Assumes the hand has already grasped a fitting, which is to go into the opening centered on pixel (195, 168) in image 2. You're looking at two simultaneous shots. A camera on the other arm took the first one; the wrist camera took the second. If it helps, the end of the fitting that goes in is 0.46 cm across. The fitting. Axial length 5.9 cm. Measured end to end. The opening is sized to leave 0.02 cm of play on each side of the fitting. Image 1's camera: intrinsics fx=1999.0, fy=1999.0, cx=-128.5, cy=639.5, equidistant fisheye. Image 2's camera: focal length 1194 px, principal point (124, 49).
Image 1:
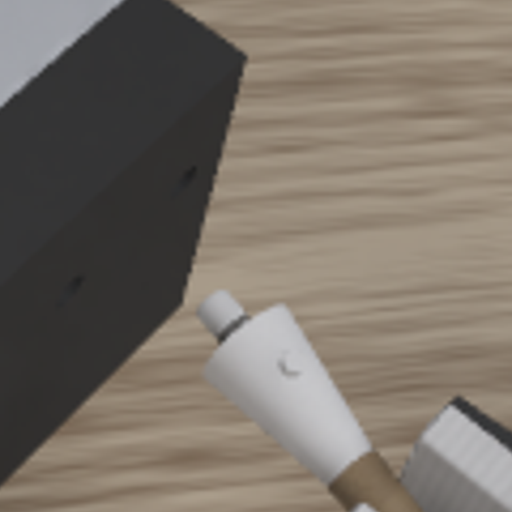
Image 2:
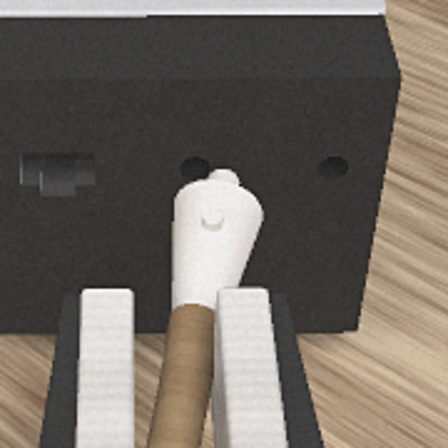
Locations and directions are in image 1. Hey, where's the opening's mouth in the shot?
(69, 292)
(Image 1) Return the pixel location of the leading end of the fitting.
(210, 301)
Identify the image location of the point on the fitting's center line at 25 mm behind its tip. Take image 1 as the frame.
(349, 467)
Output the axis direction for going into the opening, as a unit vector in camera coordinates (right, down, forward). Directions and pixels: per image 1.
[-0.73, -0.64, 0.24]
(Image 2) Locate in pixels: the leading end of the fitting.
(224, 179)
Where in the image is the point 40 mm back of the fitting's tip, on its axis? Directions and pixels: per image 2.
(178, 420)
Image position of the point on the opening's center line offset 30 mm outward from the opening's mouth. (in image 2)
(205, 314)
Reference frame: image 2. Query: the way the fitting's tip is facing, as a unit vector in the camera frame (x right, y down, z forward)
[0.20, -0.64, 0.74]
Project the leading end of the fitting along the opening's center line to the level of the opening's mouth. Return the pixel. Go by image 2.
(216, 101)
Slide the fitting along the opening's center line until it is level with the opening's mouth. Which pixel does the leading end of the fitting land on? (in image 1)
(96, 214)
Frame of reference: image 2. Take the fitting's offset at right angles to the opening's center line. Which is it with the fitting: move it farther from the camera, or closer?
Move it farther from the camera, 13.8 mm.
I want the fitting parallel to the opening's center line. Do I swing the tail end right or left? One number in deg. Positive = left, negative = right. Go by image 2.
-12
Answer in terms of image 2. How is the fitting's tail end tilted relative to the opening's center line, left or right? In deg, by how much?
Left, 12°
